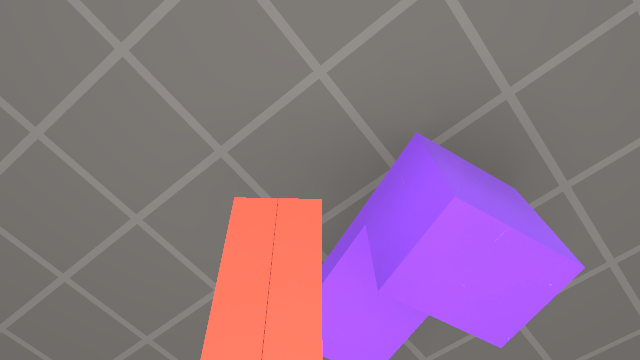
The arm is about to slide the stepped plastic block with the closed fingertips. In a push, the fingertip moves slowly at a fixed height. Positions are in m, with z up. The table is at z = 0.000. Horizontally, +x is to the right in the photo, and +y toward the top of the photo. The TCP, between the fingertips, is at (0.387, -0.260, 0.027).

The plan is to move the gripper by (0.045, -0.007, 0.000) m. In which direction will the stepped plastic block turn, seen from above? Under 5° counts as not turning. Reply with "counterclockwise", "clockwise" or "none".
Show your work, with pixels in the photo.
The push goes from (279, 215) to (423, 233).
In the photo, it goes mostly right.
The center of mass is at (424, 256). Projected to the push's height, it's at (430, 272).
The push's line passes above the center of mass.
Pushing right, above the center of mass, turns it clockwise.
Answer: clockwise

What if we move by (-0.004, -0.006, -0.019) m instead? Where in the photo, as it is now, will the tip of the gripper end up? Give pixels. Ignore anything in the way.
(273, 201)

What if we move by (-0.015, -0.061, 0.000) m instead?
(245, 357)
